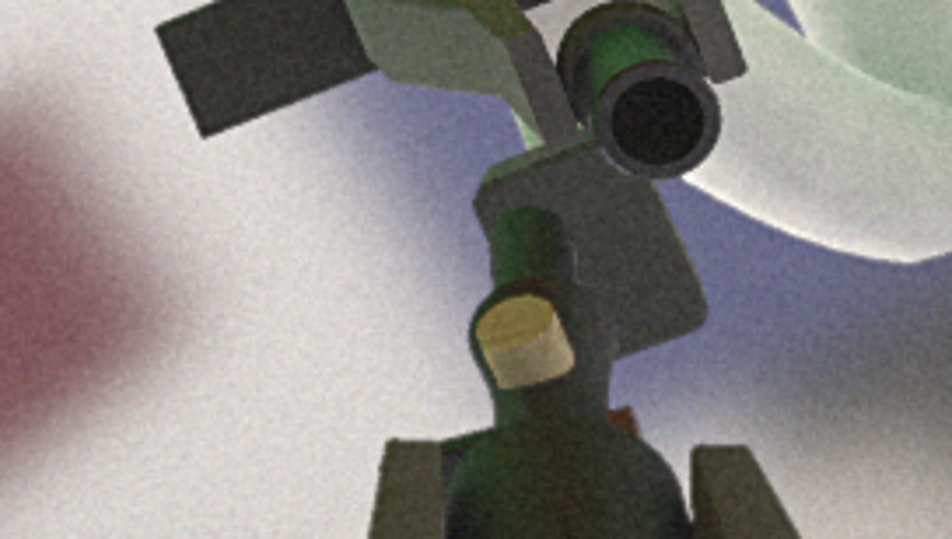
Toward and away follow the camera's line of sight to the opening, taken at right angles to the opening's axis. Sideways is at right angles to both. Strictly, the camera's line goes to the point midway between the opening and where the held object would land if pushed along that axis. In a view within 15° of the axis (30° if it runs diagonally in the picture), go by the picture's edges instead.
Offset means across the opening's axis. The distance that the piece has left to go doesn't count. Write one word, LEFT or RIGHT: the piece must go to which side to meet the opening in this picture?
RIGHT

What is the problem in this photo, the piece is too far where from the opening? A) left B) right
A

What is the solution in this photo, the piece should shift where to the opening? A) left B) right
B

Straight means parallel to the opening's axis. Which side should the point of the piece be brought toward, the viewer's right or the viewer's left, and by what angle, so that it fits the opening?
The viewer's left, 4.4°

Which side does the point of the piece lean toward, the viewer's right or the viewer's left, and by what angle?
The viewer's right, 4.4°

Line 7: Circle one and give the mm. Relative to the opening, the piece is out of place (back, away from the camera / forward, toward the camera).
Back, away from the camera, 5.8 mm

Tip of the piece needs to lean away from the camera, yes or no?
Yes
